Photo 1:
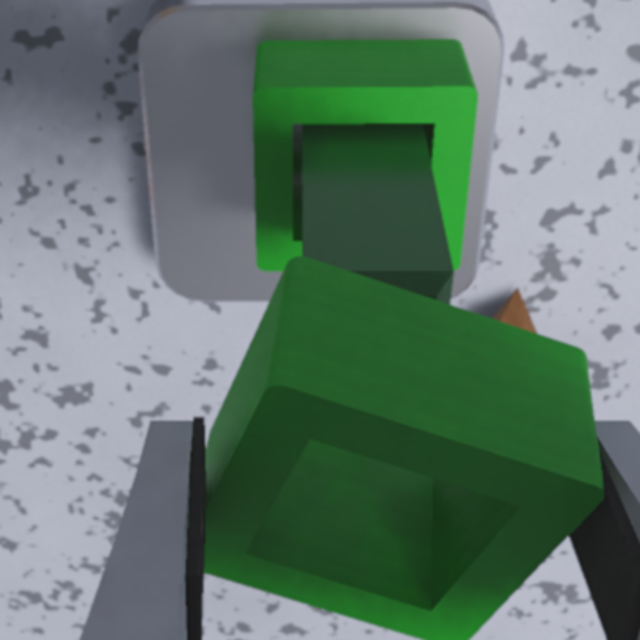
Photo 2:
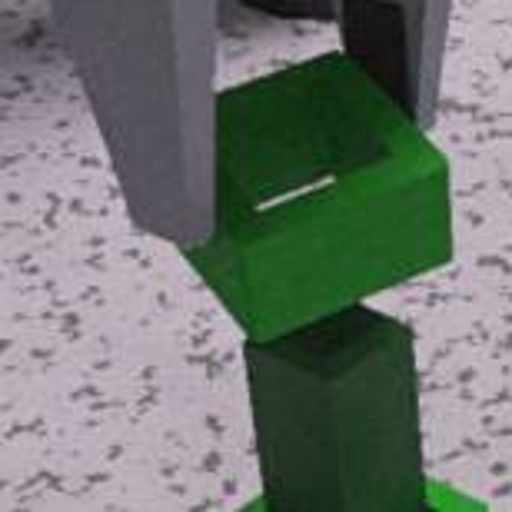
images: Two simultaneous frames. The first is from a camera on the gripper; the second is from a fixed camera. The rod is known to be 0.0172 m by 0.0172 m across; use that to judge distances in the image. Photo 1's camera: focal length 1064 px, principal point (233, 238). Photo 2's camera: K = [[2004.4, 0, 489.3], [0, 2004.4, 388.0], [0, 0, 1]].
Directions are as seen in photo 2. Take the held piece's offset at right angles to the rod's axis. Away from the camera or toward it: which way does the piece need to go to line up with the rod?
toward

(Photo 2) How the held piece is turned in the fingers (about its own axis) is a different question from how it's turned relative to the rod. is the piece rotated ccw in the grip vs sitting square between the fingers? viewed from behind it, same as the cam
no

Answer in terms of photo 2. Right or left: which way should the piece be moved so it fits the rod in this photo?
right

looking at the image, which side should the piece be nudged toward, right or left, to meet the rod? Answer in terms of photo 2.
right

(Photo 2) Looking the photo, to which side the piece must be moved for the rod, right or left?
Right

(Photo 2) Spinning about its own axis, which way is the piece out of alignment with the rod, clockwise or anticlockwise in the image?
It's out clockwise.

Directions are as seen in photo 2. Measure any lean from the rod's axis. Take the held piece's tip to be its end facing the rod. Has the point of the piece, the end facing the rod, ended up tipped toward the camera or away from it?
Away from it
